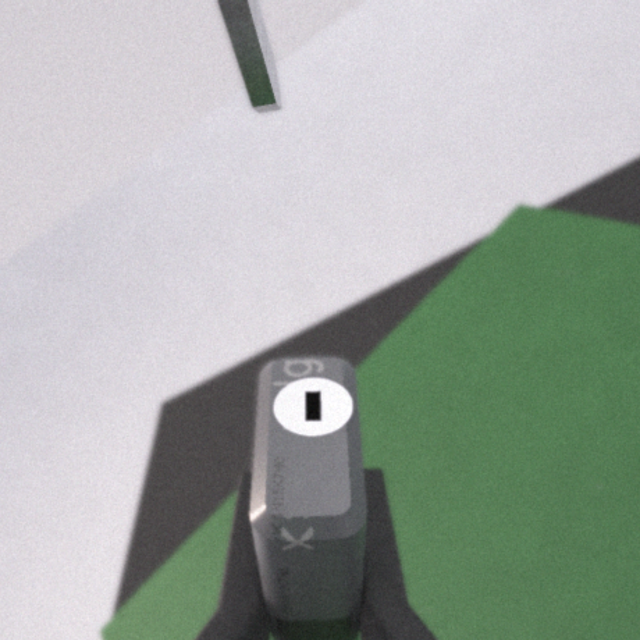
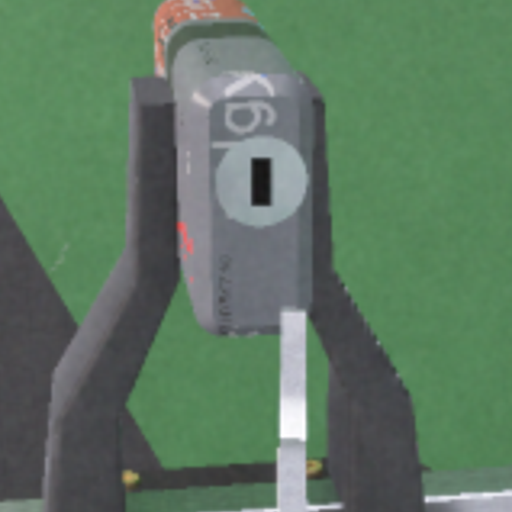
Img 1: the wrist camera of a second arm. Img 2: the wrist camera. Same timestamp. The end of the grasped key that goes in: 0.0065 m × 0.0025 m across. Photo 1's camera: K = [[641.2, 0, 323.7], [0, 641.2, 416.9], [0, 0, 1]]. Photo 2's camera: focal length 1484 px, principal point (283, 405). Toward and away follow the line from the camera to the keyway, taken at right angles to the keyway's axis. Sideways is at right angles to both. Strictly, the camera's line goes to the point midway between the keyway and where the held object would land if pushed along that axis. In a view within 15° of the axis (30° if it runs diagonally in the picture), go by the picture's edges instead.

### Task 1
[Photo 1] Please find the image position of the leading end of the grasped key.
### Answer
(270, 104)
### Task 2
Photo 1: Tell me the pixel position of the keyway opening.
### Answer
(313, 405)
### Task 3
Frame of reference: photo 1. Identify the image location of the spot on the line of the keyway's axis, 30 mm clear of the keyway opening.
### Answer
(306, 240)
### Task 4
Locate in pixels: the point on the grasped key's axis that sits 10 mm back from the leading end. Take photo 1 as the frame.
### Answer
(244, 16)
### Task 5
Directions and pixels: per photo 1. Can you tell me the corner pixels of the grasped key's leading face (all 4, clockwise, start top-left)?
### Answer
(258, 99), (281, 95), (282, 109), (258, 114)
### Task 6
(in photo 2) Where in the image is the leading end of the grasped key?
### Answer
(293, 315)
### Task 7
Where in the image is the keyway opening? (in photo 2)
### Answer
(261, 181)
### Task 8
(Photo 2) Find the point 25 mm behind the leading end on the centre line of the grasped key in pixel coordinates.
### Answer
(292, 495)
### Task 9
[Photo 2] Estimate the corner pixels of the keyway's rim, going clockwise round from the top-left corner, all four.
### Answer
(251, 157), (271, 157), (271, 205), (251, 206)
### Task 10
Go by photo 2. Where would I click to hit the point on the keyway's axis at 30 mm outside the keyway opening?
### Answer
(297, 254)
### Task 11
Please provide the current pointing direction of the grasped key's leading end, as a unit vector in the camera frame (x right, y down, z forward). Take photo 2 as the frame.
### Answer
[0.01, -0.72, 0.69]
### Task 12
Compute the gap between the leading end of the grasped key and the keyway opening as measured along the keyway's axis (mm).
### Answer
46.8 mm
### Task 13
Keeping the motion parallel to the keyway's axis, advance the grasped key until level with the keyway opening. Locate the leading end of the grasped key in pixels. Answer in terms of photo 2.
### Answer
(237, 188)
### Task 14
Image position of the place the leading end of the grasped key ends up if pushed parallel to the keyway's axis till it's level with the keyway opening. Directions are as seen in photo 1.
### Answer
(293, 410)
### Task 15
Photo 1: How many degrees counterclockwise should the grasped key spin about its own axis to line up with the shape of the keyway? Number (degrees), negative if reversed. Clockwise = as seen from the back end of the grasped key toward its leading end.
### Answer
0
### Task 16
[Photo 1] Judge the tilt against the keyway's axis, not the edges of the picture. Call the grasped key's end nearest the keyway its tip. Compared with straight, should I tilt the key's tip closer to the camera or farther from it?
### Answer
Closer to the camera.
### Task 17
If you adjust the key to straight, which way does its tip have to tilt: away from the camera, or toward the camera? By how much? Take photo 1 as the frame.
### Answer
Toward the camera, 21 degrees
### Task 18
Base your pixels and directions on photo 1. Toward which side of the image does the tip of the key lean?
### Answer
Right
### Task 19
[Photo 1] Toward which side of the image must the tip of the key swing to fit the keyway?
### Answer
Left
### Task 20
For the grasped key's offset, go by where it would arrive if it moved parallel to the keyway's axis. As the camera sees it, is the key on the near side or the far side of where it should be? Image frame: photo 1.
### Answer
the near side
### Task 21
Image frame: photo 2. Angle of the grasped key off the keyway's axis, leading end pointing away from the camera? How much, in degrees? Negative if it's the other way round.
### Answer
-17
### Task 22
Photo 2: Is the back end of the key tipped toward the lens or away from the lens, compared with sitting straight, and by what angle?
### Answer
Away from the lens, 17°
